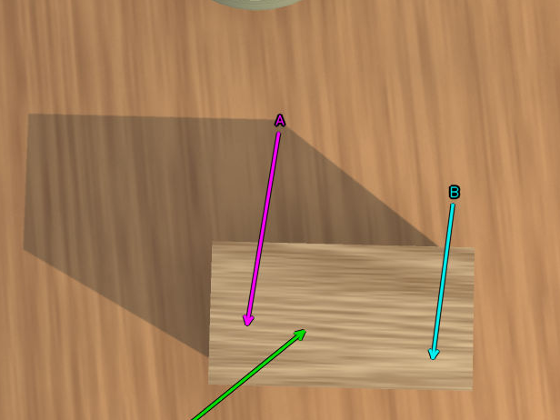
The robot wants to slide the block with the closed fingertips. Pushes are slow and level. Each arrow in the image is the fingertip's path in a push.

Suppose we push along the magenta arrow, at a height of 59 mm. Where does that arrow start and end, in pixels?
From (278, 133) to (247, 324)

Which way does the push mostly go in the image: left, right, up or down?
down

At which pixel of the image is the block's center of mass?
(336, 311)

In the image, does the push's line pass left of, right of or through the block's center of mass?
Left of it

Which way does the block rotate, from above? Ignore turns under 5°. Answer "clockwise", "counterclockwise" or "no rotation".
counterclockwise
